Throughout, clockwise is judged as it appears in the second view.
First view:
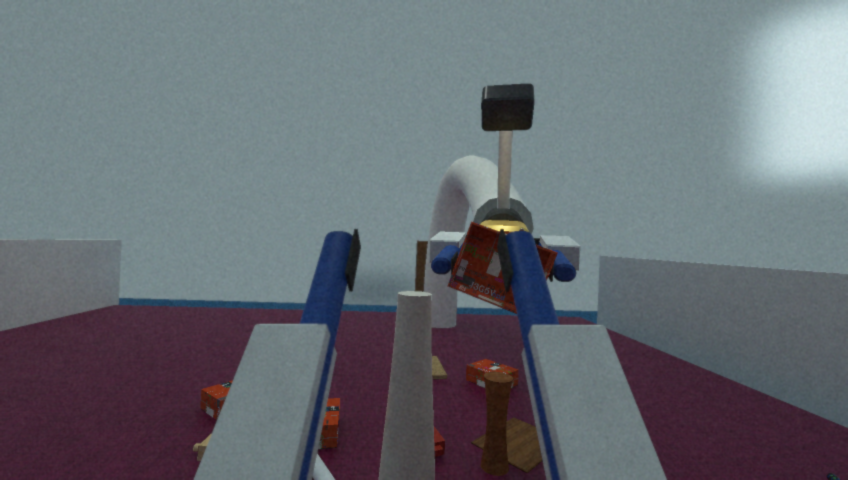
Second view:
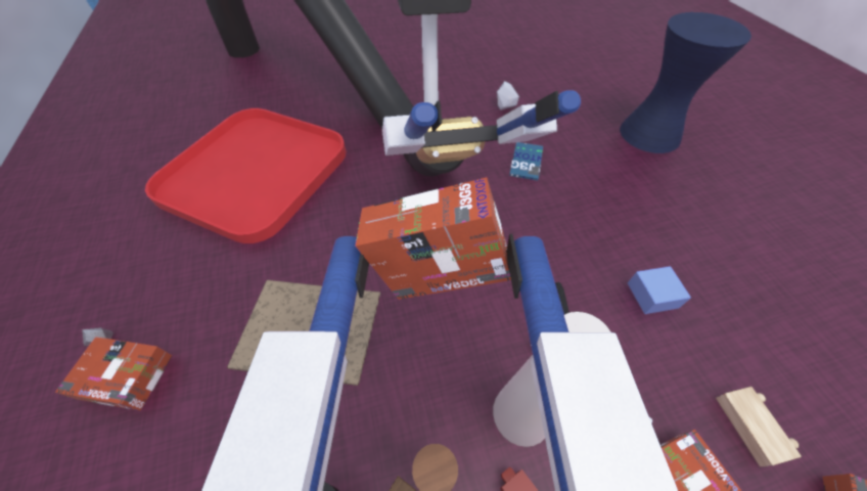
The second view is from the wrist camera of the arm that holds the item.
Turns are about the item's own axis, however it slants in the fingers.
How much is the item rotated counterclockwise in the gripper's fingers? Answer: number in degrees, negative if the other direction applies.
18
